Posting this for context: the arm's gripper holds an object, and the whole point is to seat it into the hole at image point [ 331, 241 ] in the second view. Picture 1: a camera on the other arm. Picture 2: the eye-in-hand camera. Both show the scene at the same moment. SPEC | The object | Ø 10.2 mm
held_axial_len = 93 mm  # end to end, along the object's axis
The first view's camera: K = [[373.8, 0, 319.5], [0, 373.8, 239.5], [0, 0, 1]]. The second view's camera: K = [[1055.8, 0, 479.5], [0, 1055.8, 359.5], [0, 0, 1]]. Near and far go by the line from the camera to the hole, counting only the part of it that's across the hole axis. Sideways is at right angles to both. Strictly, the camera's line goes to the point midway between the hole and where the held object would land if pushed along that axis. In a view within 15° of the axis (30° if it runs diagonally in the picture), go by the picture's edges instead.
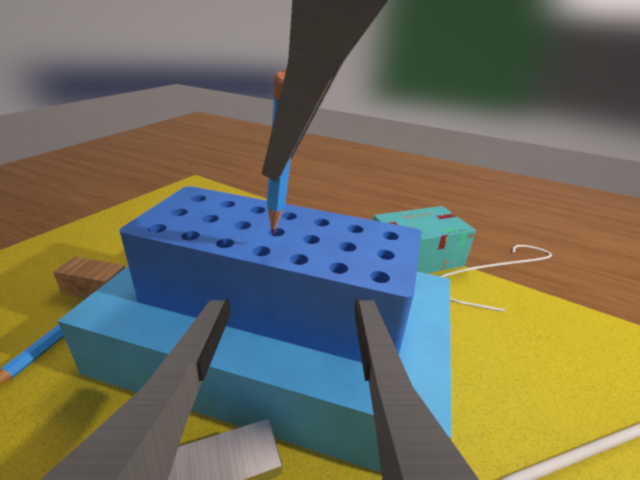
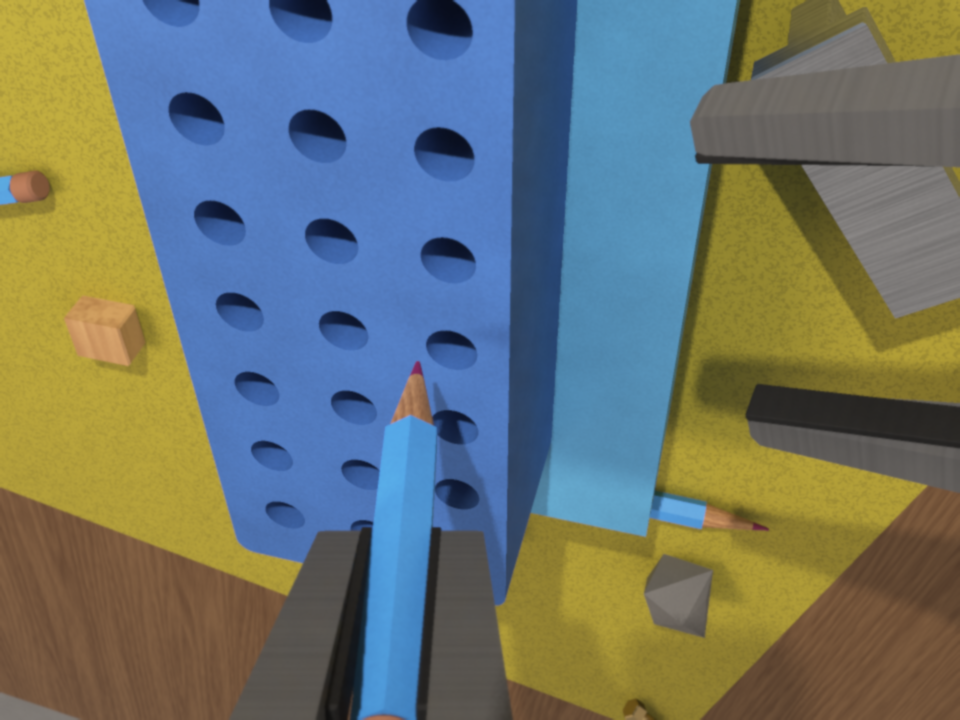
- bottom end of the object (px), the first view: (272, 234)
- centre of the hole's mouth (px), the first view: (311, 239)
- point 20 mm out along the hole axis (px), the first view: (312, 210)
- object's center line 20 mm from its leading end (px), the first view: (275, 209)
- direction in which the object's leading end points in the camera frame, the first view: [-0.16, 0.64, 0.75]
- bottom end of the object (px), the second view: (417, 363)
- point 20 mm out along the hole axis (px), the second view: (291, 309)
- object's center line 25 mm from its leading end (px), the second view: (410, 444)
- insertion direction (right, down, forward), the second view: [0.26, -0.68, 0.69]
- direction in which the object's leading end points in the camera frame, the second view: [0.00, -0.56, 0.83]
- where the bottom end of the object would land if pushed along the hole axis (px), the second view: (434, 326)
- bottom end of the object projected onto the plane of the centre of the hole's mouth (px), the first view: (272, 250)

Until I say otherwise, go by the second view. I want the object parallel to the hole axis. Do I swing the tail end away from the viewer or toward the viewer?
away

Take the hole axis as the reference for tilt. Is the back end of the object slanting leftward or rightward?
It slants rightward.

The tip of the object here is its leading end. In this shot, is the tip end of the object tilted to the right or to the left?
It's tilted to the left.

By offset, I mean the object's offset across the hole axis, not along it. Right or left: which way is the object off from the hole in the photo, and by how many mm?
Right, 25.2 mm

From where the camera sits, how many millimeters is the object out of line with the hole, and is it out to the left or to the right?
25.2 mm, to the right

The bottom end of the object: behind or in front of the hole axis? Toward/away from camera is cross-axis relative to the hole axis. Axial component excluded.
behind

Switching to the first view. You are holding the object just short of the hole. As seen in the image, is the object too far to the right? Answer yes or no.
No

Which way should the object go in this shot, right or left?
It should go right.

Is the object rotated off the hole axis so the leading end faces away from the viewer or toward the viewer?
away

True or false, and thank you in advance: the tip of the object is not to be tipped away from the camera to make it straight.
True
